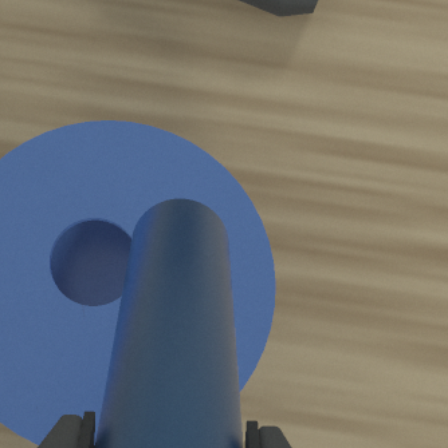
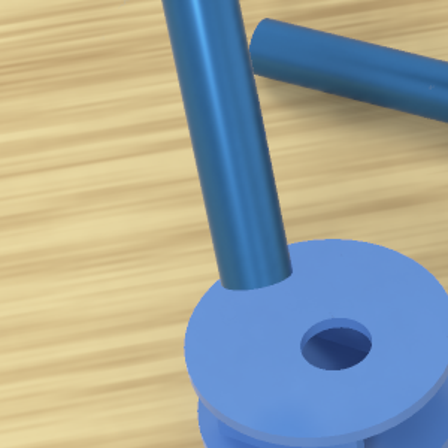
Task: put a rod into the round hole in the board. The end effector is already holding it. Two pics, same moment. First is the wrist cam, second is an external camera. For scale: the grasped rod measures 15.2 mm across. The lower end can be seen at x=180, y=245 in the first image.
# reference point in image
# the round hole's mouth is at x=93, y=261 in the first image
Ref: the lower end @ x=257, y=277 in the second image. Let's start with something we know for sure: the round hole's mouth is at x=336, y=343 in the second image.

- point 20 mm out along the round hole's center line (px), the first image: x=87, y=248
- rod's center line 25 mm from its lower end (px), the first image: x=176, y=307
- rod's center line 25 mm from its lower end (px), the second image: x=233, y=163
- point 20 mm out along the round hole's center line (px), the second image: x=327, y=279
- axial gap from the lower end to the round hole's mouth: 26.1 mm
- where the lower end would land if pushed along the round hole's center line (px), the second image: x=271, y=361
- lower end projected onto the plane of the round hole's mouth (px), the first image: x=176, y=263

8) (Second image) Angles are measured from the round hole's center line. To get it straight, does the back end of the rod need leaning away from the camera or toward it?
Toward the camera

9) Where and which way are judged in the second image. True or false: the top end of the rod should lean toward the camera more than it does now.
True

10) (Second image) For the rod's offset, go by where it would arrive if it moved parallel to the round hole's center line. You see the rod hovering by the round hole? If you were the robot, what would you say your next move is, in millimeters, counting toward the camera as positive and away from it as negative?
-2.4 mm

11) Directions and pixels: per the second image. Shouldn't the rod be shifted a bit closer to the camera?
No

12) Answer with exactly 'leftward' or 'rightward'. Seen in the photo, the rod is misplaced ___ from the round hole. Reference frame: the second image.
leftward

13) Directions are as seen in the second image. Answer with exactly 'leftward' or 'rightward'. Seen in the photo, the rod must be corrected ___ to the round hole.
rightward

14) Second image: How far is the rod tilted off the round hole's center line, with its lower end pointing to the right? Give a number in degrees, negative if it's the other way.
2

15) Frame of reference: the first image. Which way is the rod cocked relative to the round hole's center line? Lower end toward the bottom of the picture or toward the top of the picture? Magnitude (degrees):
26° up

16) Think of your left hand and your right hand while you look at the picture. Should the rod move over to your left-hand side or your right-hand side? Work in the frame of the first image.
It should move over to the left-hand side.
